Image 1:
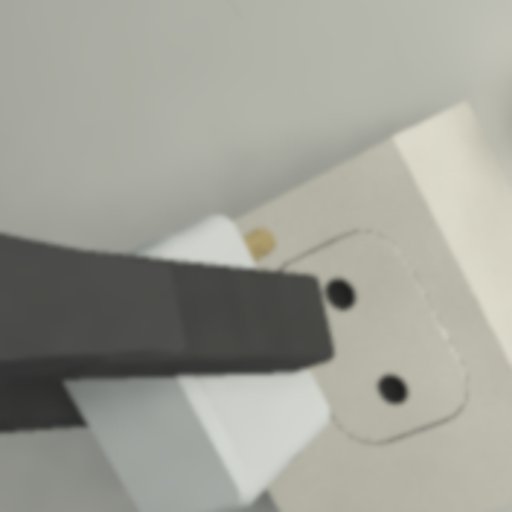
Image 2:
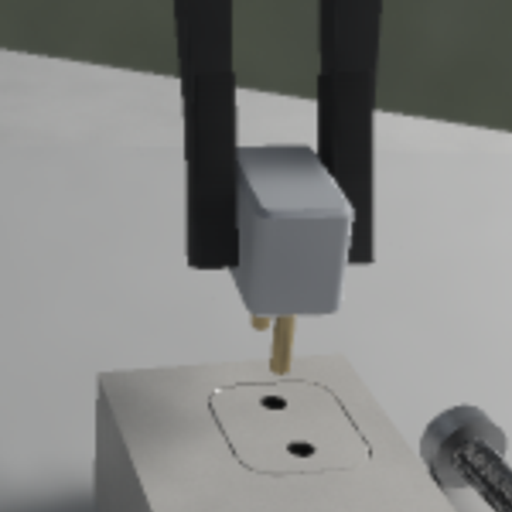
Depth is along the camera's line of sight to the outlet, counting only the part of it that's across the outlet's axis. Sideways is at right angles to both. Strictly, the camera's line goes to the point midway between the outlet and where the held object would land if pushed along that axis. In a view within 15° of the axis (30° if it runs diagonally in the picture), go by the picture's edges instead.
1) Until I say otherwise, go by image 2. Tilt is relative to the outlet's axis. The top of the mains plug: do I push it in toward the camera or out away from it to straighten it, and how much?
Out away from the camera, 2 degrees
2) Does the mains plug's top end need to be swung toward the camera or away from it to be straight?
The top end needs to be swung away from the camera.
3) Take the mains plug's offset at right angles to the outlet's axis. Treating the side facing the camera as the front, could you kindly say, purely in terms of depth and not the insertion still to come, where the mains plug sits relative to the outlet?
Behind it
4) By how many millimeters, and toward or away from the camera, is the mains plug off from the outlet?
13 mm away from the camera.
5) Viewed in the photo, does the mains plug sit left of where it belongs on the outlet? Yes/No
Yes
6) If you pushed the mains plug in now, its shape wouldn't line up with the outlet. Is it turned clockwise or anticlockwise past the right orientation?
It's turned clockwise past it.
